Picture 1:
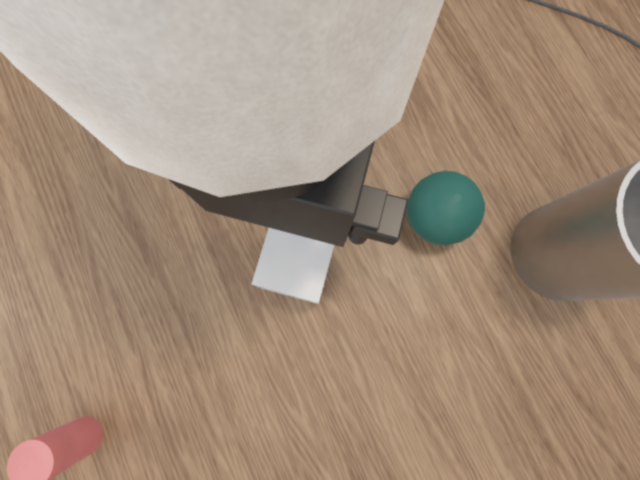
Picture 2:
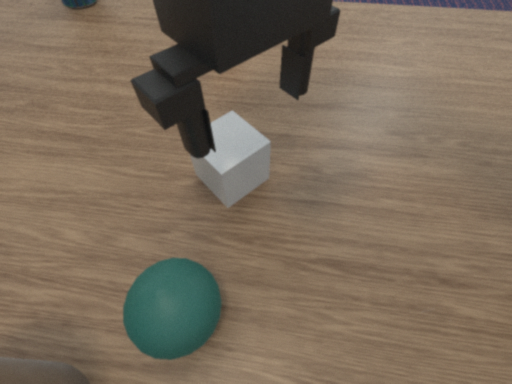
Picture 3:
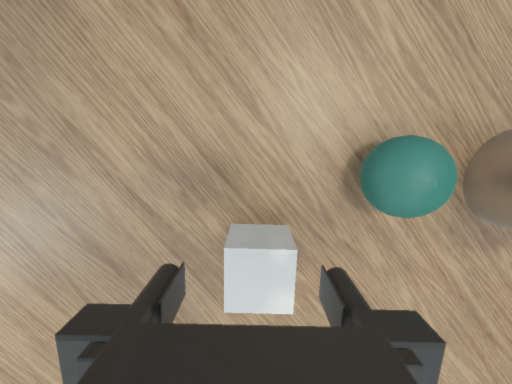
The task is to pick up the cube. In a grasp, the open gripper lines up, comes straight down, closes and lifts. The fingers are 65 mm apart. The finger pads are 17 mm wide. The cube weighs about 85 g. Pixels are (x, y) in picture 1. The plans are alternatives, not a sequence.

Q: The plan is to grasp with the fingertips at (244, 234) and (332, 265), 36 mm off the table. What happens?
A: It's held firmly, and lifts cleanly.

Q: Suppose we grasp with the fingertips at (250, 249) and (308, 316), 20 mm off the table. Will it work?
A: No.

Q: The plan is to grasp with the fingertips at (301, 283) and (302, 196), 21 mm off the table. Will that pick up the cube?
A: No.

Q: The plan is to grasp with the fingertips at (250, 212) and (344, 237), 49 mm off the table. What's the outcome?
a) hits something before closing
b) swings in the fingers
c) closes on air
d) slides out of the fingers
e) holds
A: c

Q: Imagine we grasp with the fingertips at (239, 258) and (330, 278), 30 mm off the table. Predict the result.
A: It's held firmly, and lifts cleanly.

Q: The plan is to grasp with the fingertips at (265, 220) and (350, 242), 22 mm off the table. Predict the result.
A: It's held firmly, and lifts cleanly.
